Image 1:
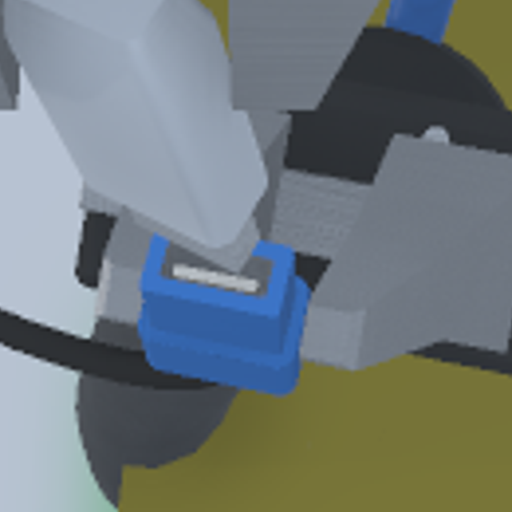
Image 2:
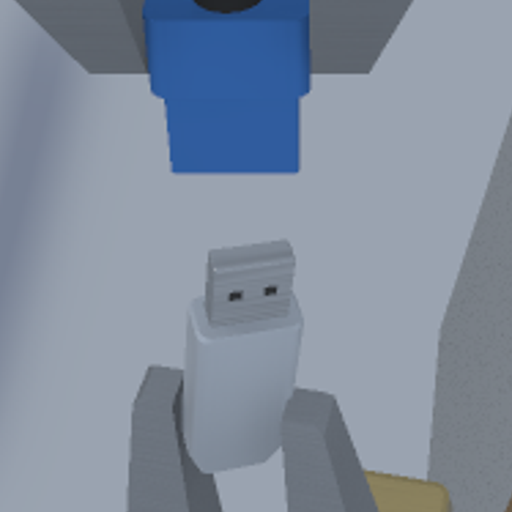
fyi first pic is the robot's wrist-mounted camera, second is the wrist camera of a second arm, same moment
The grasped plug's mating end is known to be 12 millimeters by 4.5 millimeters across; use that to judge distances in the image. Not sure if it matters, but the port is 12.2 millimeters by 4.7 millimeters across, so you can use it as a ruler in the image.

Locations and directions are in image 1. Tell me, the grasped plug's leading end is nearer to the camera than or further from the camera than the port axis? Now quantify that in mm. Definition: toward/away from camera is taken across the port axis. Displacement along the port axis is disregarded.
nearer, 5 mm
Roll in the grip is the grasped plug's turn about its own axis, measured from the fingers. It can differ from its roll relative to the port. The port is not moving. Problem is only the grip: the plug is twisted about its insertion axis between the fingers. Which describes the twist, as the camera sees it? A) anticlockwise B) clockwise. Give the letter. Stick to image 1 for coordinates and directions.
B
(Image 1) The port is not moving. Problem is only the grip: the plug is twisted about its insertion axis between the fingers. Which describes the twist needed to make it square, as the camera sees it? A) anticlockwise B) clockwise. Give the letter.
A
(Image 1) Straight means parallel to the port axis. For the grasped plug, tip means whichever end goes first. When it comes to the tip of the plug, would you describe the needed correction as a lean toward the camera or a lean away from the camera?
Away
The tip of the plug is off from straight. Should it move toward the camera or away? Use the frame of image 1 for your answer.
away
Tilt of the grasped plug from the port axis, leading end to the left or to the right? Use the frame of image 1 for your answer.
right
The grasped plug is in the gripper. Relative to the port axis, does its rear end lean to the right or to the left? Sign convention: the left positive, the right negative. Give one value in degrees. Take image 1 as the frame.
6
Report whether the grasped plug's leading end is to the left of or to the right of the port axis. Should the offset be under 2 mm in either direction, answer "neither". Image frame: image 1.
neither
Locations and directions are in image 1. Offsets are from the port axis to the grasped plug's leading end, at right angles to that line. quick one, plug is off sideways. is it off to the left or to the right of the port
to the left
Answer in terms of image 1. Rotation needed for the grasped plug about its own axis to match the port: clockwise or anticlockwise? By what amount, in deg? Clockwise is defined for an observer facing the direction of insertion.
anticlockwise, 17°
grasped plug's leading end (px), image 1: (198, 231)
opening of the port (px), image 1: (216, 268)
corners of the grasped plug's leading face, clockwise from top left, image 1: (159, 187), (261, 237), (238, 275), (135, 224)
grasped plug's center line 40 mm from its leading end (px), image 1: (108, 27)
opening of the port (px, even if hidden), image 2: (236, 151)
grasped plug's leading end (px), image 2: (252, 254)
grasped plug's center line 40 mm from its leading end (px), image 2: (234, 427)
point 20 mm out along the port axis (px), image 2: (243, 262)
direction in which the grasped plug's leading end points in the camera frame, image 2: [0.11, -0.79, -0.61]
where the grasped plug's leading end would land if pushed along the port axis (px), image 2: (246, 125)
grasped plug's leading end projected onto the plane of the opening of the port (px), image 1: (213, 313)
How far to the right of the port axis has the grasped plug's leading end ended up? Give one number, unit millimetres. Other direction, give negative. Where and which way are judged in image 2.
1
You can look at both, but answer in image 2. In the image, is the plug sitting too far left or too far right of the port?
Right
